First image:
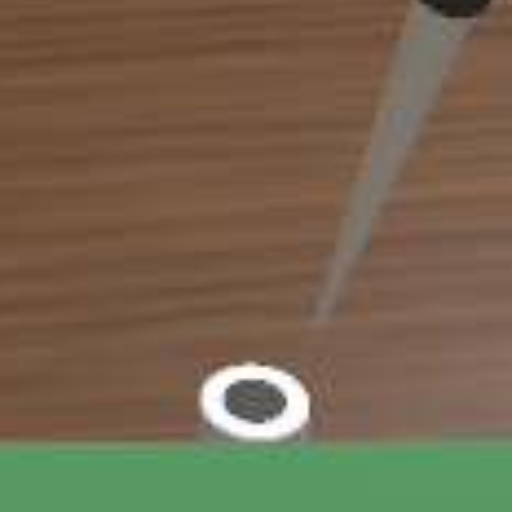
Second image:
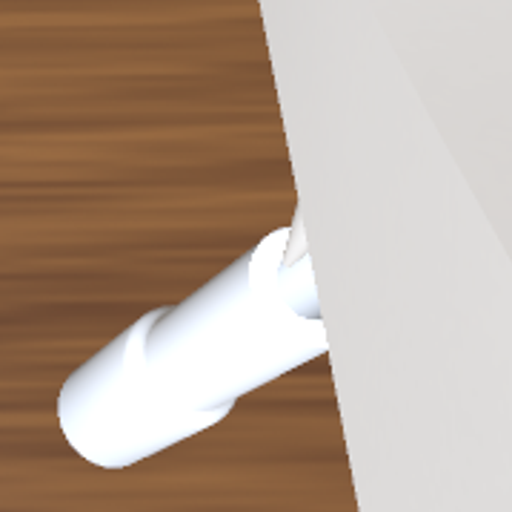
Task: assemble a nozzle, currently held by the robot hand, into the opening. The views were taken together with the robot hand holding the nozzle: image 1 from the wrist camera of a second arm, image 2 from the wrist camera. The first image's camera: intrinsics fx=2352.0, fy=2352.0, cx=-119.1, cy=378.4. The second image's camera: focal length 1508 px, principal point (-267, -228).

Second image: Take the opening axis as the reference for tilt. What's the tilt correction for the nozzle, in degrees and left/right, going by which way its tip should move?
12° left
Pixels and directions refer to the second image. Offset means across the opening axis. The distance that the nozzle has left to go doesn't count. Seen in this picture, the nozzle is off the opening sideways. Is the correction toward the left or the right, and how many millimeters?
Toward the right, 8 mm
